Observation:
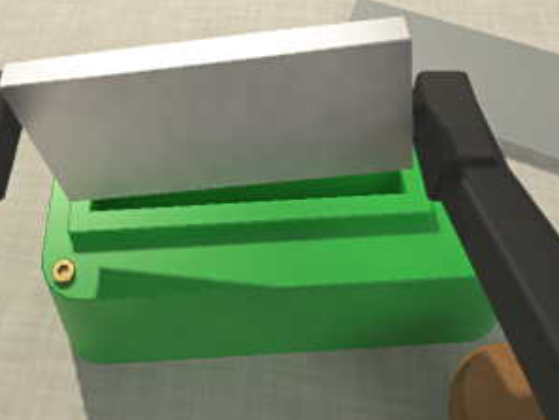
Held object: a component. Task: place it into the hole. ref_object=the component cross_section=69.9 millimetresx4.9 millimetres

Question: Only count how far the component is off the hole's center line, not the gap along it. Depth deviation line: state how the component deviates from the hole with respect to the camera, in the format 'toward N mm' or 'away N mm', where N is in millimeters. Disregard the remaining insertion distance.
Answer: toward 6 mm
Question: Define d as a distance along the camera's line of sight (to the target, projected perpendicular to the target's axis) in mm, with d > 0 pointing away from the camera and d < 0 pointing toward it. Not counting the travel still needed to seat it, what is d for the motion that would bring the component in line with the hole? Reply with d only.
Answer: 6
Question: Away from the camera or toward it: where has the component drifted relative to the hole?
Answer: Toward it
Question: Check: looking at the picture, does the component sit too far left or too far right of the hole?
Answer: Too far left
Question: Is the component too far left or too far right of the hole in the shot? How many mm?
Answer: Left, 3 mm
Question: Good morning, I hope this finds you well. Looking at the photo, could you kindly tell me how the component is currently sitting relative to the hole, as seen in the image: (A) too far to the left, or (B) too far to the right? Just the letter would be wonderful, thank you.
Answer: A
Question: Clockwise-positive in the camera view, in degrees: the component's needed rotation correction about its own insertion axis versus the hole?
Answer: -3°
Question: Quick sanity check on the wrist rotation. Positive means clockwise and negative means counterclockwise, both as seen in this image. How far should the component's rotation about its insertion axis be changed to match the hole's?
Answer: -3°
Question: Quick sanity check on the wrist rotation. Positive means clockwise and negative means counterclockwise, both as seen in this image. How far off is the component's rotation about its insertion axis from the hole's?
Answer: 3°
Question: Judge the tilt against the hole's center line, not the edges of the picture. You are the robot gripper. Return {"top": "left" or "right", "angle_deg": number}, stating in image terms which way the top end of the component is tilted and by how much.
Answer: {"top": "left", "angle_deg": 9}
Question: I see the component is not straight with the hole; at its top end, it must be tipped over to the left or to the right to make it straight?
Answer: It must be tipped to the right.
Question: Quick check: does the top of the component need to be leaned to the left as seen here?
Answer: No.
